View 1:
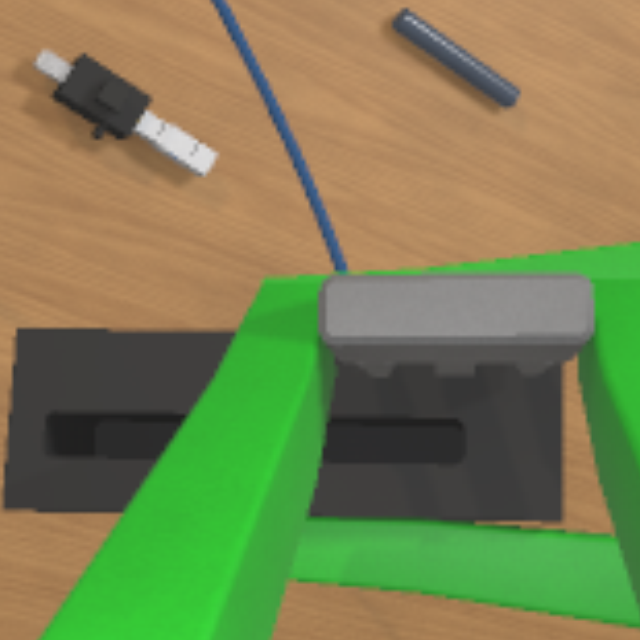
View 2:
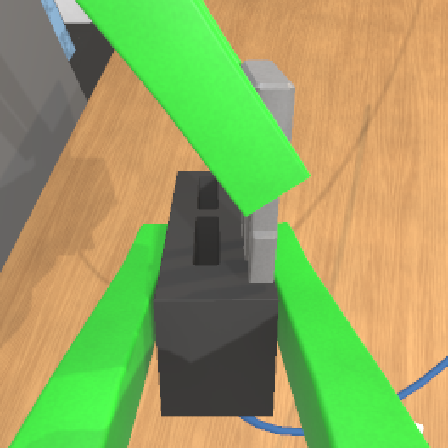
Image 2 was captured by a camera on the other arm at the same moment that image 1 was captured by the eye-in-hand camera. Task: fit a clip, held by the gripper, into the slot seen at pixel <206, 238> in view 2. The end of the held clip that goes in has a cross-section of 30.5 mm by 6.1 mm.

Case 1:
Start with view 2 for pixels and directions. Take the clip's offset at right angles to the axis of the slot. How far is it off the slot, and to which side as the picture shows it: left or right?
14 mm to the right
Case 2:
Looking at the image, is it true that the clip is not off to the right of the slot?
No
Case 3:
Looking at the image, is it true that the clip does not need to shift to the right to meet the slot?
Yes
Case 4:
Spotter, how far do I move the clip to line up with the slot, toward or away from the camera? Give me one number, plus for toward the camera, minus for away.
-14 mm
